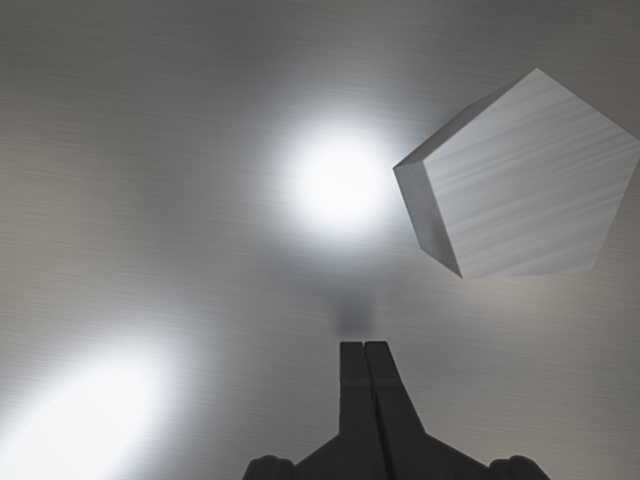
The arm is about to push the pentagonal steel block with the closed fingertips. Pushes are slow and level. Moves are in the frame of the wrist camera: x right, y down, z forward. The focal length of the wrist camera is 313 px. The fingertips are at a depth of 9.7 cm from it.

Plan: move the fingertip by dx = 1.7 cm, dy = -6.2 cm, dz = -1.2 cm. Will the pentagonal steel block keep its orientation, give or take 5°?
No.
